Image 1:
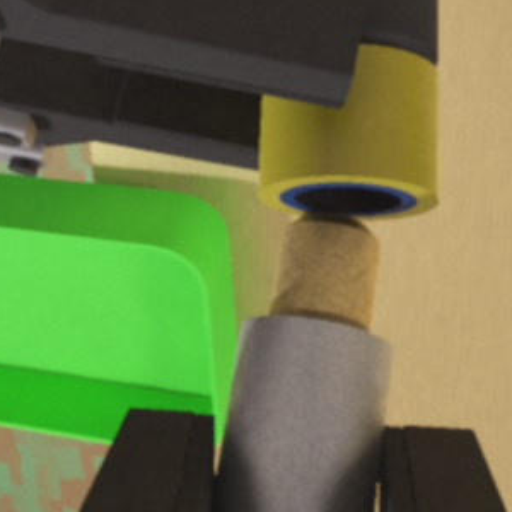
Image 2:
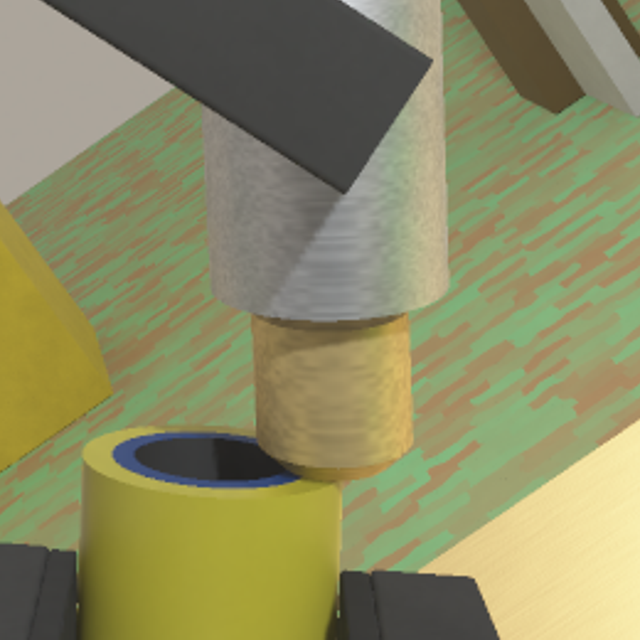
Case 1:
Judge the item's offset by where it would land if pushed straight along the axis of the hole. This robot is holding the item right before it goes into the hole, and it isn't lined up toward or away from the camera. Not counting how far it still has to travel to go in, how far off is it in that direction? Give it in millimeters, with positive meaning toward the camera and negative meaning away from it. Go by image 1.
-9 mm
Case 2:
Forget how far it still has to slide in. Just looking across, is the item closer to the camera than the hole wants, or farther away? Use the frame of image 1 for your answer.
farther away
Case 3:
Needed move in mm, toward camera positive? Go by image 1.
9 mm
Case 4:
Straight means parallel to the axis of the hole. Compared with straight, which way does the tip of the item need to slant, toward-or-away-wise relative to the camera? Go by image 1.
Toward the camera
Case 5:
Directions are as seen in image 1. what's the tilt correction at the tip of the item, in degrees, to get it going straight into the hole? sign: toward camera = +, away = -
+5°
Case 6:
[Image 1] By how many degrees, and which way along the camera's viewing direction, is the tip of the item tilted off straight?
5° away from the camera
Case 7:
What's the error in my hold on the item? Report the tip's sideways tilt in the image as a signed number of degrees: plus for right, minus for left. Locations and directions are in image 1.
6°
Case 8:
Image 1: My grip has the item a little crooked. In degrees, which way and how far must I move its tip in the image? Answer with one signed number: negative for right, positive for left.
6°
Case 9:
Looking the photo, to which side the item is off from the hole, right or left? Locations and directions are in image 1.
Left
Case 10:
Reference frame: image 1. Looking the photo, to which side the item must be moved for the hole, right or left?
Right
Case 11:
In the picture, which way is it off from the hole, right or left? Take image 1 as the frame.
left
